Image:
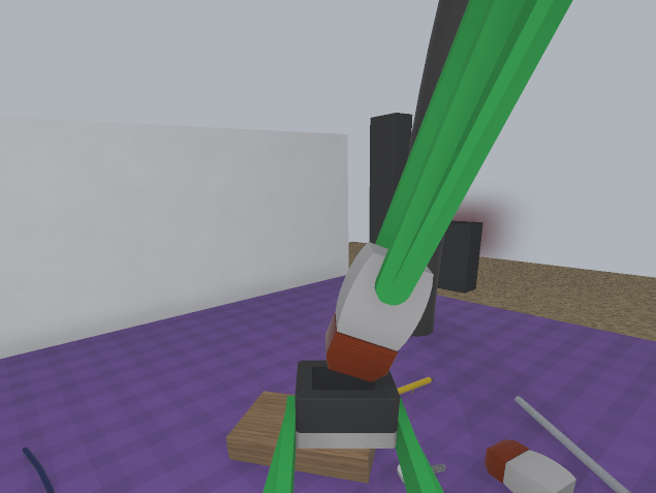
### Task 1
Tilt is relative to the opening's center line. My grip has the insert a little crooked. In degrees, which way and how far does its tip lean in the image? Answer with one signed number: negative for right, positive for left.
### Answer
20°

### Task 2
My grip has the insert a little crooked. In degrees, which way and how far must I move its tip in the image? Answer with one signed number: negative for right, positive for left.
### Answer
-20°

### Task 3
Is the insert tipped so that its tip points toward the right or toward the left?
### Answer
Its tip points toward the left.

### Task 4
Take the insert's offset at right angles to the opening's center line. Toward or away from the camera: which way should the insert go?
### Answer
Toward the camera

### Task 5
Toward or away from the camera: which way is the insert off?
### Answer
Away from the camera

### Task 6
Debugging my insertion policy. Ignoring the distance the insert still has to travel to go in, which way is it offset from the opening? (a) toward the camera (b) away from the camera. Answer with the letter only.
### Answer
b

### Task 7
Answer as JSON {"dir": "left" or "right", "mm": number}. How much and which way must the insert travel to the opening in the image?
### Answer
{"dir": "left", "mm": 1.8}

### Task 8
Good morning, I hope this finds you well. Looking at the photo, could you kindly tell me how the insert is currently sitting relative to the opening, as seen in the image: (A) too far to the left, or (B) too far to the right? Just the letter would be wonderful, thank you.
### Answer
B

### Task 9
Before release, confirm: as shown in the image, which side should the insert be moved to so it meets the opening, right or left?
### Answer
Left

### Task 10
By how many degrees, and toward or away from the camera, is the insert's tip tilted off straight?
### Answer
4 degrees, away from the camera.
